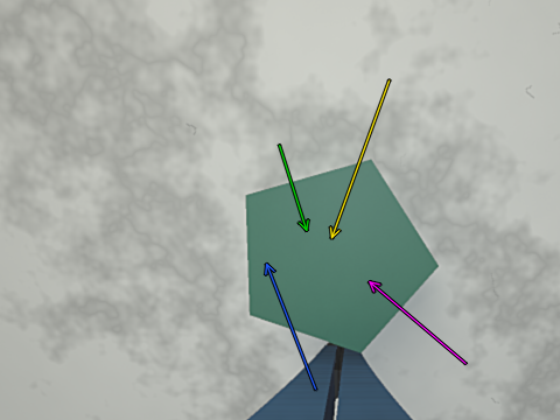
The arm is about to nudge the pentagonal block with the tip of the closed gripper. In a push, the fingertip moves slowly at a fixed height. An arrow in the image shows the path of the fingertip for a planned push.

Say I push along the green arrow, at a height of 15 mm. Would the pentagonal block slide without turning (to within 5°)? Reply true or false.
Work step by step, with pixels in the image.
The push goes from [279, 145] to [306, 230].
In the image, it goes mostly down.
The center of mass is at [337, 247]. Projected to the push's height, it's at [338, 243].
The push's line passes left of the center of mass.
Pushing down, left of the center of mass, turns it counterclockwise.
Answer: false
